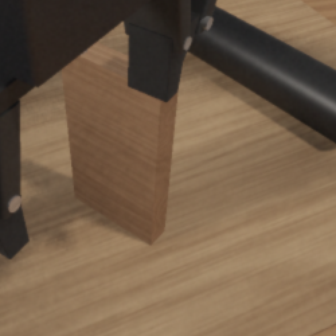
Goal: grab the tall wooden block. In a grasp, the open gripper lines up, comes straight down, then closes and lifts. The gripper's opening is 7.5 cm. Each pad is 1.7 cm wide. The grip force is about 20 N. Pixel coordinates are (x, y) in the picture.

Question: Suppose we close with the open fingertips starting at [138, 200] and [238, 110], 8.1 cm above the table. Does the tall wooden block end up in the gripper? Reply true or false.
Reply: false
